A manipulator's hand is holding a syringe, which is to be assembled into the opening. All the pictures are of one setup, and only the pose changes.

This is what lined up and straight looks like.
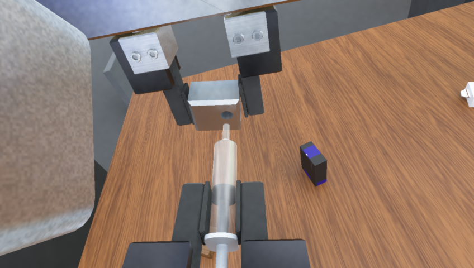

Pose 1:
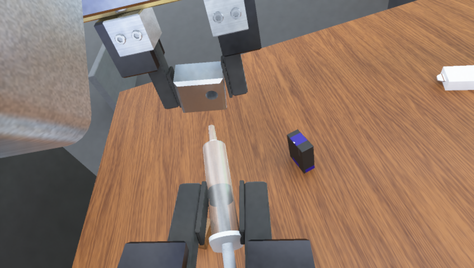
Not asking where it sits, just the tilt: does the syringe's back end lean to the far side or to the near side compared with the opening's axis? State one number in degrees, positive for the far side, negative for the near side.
-1

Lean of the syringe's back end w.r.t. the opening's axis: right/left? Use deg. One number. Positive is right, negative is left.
6

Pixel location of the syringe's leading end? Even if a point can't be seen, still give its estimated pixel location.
(211, 126)

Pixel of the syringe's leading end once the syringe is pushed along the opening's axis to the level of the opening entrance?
(211, 98)

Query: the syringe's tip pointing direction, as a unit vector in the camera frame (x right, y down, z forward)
[-0.17, -0.78, 0.60]

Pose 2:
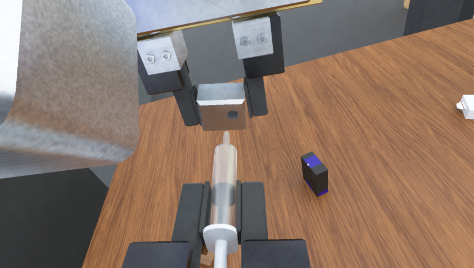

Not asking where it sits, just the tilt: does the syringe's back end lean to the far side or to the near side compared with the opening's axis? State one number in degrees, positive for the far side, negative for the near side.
-5

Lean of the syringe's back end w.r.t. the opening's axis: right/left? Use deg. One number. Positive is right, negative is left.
0

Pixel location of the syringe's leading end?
(226, 133)

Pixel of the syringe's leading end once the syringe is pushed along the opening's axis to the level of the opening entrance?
(227, 115)

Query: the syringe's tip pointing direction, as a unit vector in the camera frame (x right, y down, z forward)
[-0.01, -0.68, 0.73]

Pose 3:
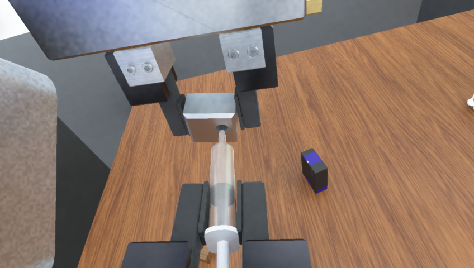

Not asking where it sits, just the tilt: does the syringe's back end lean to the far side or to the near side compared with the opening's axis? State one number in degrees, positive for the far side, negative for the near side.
-9

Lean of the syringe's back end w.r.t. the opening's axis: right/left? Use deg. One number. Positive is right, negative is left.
4

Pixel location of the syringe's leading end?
(222, 132)

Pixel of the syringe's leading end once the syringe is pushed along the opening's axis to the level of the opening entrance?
(222, 130)

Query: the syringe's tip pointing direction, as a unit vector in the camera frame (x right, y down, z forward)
[-0.05, -0.70, 0.71]

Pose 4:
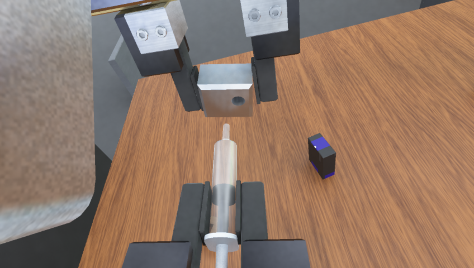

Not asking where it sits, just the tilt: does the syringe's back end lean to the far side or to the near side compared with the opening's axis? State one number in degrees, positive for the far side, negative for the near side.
-2

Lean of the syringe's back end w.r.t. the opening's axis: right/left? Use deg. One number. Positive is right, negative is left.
1

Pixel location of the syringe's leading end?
(226, 125)

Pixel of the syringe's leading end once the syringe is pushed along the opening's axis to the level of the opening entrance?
(227, 114)

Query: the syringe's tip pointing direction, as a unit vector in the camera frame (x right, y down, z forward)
[-0.01, -0.79, 0.61]

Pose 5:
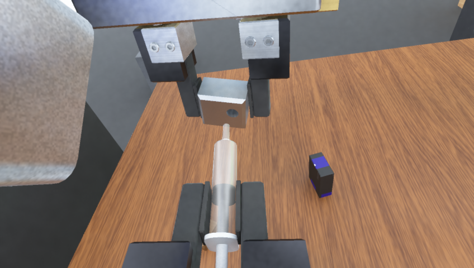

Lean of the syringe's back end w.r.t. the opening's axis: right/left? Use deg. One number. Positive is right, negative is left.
9

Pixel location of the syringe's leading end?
(226, 125)

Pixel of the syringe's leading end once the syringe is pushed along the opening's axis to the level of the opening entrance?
(230, 108)

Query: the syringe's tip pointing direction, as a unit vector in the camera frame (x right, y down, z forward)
[-0.01, -0.79, 0.61]

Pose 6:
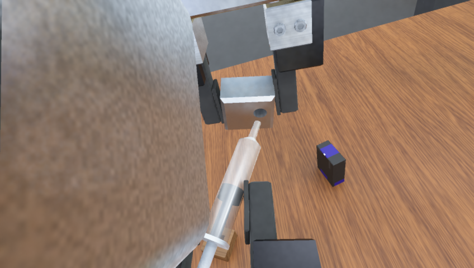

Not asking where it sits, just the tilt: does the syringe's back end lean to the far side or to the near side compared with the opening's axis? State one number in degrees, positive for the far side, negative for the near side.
7

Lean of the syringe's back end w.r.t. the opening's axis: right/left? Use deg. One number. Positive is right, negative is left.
-21

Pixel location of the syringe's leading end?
(257, 122)

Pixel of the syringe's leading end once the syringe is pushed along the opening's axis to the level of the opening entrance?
(257, 114)

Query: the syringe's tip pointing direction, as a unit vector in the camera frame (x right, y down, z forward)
[0.33, -0.83, 0.45]

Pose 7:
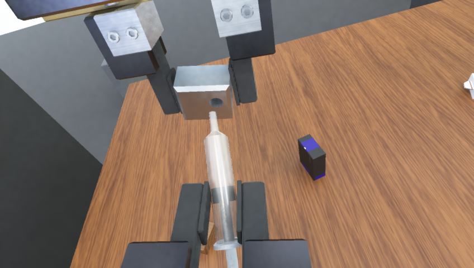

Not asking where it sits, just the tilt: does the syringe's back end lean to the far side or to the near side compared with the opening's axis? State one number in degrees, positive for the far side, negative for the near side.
19

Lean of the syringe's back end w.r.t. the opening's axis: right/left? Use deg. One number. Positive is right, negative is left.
11

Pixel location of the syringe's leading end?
(212, 112)

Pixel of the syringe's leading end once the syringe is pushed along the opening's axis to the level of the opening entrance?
(213, 101)

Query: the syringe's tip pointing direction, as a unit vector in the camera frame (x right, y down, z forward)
[-0.15, -0.95, 0.28]
